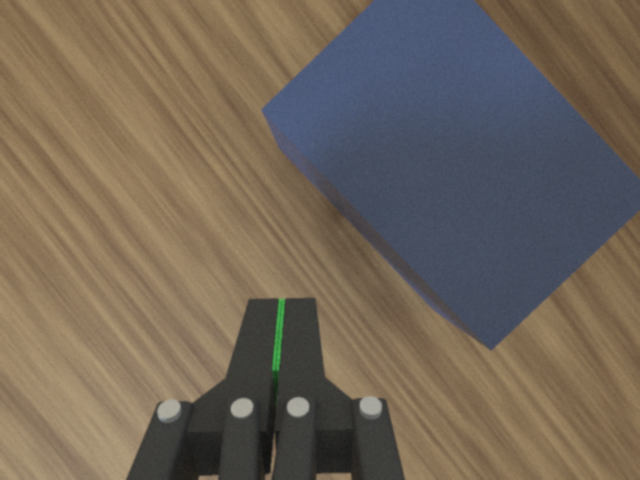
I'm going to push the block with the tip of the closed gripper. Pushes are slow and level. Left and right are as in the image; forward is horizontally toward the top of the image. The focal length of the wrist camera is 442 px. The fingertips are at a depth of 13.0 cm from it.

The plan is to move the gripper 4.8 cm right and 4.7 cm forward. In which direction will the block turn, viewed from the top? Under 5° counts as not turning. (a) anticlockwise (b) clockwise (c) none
c
